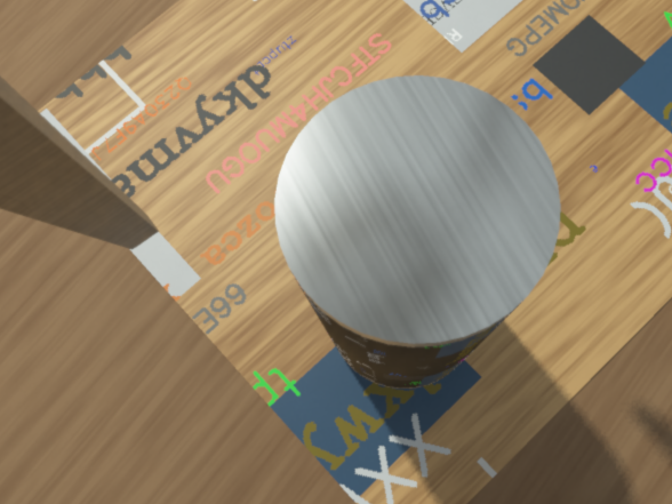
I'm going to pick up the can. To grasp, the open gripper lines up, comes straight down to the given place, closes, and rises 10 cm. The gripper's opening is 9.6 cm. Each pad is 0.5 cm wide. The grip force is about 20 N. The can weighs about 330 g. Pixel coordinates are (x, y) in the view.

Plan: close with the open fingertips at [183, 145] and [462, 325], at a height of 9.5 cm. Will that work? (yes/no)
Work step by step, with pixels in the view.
Way in: a finger hits the can at [500, 306].
Answer: no
